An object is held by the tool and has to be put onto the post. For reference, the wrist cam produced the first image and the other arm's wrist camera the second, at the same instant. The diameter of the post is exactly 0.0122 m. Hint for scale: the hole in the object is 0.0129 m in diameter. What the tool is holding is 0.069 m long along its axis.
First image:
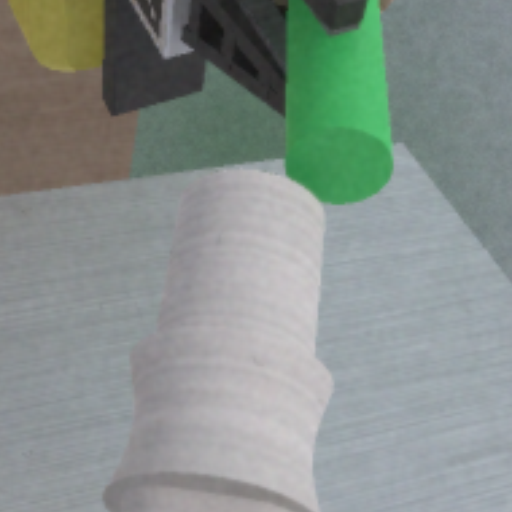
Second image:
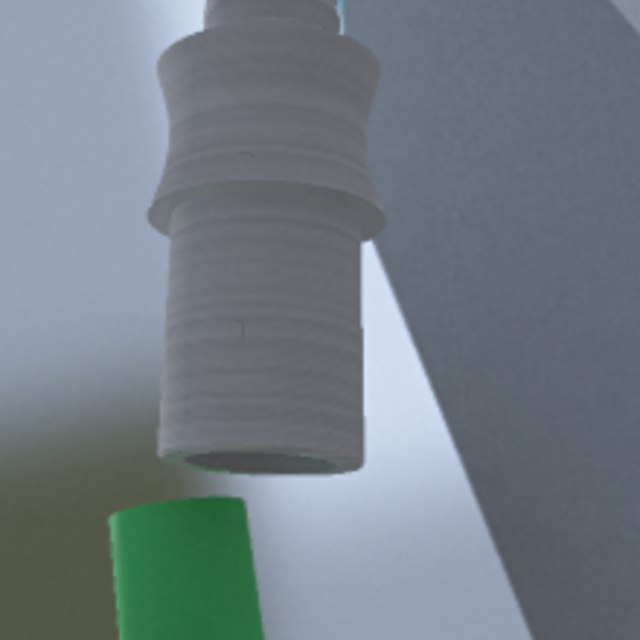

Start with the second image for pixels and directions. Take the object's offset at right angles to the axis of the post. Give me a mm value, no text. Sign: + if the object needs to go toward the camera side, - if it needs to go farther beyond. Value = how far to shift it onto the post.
-9
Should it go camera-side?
No.
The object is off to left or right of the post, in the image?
Right
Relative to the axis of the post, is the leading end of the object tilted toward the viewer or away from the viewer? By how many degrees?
2.7° away
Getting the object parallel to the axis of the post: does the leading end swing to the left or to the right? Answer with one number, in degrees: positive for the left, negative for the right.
-9.8
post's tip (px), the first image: (338, 167)
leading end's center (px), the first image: (251, 211)
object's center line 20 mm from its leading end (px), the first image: (231, 367)
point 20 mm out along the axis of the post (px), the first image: (343, 306)
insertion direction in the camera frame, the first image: [0.10, -0.65, 0.75]
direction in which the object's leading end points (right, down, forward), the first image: [0.16, -0.76, 0.62]
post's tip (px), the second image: (177, 510)
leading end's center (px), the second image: (260, 463)
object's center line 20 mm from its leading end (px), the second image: (265, 232)
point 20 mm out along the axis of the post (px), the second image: (153, 294)
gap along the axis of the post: 2 mm
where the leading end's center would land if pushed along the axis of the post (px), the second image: (263, 483)
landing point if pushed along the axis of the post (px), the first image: (252, 201)
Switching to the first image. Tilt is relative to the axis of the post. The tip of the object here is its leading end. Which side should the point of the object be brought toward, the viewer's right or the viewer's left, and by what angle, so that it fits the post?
The viewer's left, 4.3°
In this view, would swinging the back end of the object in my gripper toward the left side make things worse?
Yes
